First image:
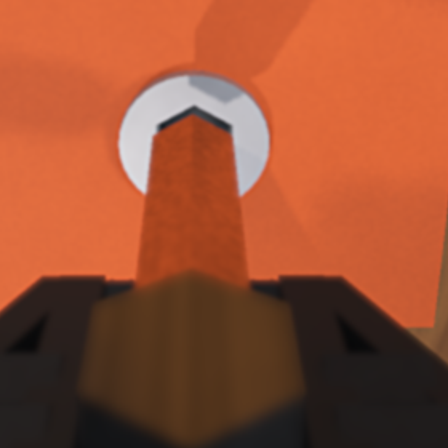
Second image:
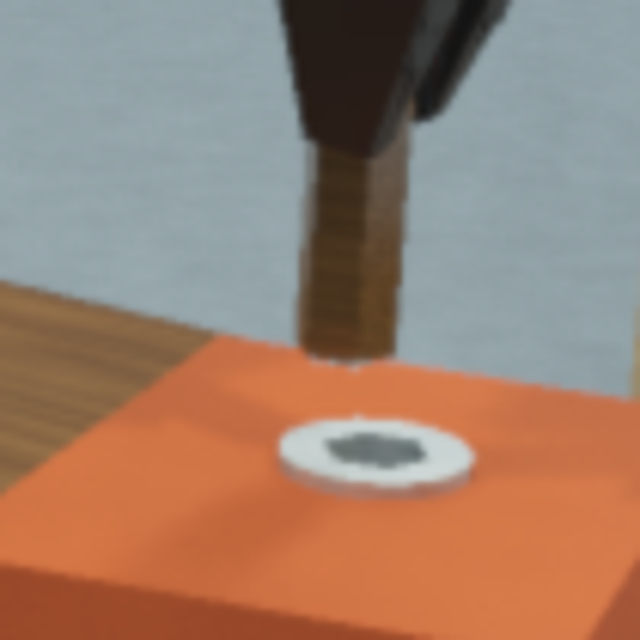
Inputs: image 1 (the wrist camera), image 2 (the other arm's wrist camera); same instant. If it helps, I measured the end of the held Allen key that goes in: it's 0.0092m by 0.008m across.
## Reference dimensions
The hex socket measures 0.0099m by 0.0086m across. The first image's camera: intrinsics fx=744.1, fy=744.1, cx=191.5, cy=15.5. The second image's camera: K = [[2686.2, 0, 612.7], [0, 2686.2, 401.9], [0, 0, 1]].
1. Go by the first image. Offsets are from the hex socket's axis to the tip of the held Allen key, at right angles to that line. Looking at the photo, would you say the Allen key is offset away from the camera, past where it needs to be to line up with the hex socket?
No
